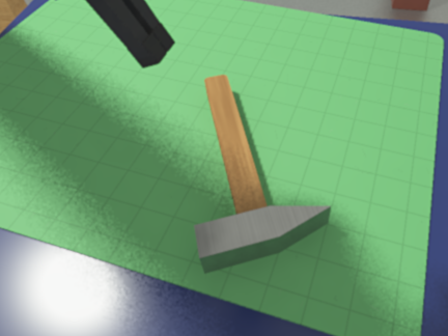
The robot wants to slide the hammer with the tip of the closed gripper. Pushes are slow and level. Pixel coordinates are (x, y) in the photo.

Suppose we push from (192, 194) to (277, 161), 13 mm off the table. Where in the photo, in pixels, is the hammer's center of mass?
(251, 224)

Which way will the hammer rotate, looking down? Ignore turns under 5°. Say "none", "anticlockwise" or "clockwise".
clockwise
